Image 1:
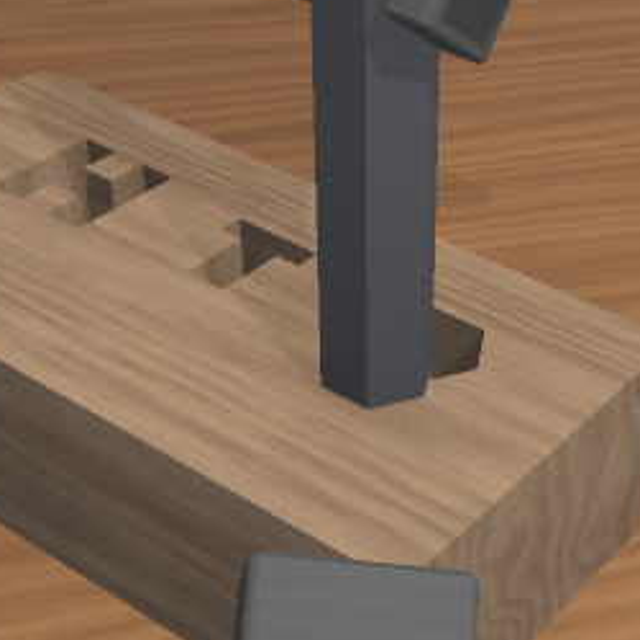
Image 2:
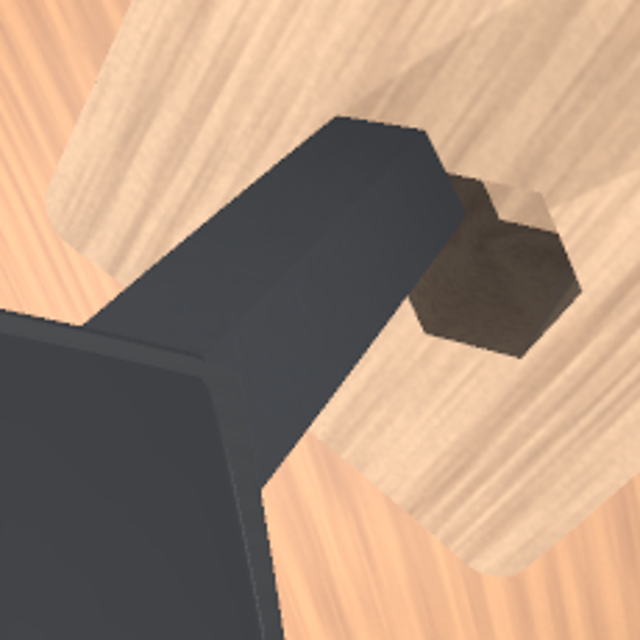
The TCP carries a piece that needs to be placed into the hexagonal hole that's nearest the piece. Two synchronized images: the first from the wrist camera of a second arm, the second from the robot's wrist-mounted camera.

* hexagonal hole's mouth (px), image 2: (480, 266)
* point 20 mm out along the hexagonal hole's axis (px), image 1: (426, 218)
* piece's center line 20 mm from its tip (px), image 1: (377, 244)

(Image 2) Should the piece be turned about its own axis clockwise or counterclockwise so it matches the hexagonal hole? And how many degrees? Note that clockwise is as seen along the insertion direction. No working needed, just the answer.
0°
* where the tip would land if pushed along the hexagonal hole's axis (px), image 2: (382, 192)
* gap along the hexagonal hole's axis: 1.2 mm
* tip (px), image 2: (378, 197)

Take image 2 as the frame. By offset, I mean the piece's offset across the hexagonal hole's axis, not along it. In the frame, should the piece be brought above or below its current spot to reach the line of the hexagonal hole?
Below

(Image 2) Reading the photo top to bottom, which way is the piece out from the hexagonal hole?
Toward the top
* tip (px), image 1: (377, 373)
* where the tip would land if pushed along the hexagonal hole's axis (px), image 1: (377, 380)

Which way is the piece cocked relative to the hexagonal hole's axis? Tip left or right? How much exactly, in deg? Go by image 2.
0°
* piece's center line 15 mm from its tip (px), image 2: (316, 263)
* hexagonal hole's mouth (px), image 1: (424, 343)

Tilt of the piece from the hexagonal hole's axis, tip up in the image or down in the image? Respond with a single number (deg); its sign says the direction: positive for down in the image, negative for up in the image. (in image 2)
0

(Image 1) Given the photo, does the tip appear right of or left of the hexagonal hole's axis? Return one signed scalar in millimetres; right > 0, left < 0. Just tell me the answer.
-6.3

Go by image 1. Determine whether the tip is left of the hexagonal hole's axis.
yes
